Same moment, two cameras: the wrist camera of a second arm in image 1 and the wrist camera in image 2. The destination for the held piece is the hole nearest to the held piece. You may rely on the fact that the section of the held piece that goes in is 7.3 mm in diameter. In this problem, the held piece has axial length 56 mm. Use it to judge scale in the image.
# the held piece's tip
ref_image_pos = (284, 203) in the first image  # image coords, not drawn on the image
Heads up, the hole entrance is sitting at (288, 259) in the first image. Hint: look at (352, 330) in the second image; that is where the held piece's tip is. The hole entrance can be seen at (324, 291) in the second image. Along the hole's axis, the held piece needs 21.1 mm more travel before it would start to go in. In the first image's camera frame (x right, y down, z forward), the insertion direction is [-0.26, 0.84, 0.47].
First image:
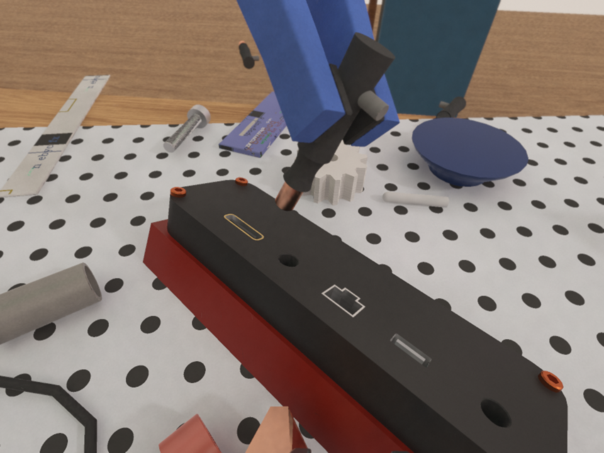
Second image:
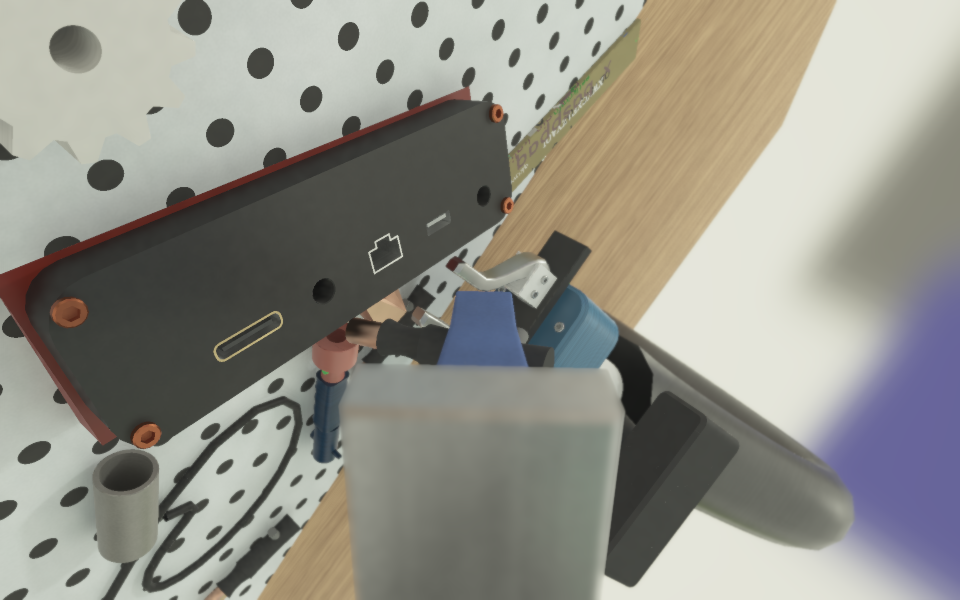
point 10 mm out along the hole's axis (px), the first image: (295, 238)
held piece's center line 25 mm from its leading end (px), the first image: (316, 147)
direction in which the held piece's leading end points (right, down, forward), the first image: [-0.43, 0.65, 0.63]
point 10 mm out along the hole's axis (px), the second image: (344, 299)
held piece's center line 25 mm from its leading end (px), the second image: (433, 346)
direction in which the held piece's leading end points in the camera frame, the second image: [-0.92, -0.16, 0.36]
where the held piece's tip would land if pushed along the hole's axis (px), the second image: (308, 309)
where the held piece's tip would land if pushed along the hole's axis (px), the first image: (271, 252)

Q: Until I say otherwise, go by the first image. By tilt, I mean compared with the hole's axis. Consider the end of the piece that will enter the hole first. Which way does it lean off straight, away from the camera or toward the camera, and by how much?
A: Away from the camera, 13°

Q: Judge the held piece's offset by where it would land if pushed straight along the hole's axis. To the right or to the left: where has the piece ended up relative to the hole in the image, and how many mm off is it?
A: To the left, 7.2 mm

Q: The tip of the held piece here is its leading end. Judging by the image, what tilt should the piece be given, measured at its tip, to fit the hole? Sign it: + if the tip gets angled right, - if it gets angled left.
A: 12°

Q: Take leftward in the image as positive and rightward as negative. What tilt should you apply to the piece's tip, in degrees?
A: -12°

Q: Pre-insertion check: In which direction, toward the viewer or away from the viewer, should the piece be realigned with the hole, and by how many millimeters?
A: Toward the viewer, 1.6 mm

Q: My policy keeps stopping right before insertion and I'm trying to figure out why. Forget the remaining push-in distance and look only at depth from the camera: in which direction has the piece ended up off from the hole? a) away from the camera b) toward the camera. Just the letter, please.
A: a
